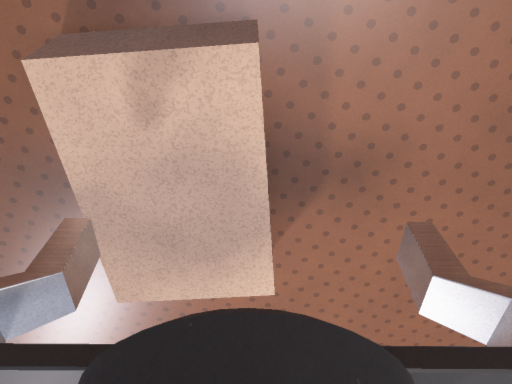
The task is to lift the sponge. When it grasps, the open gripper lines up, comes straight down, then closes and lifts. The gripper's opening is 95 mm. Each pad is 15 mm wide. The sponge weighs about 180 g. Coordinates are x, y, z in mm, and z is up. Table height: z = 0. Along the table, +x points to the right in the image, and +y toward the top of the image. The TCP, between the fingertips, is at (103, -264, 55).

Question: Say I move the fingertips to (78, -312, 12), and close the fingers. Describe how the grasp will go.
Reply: It's held firmly, and lifts cleanly.

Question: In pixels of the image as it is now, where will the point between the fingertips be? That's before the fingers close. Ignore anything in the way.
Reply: (198, 255)
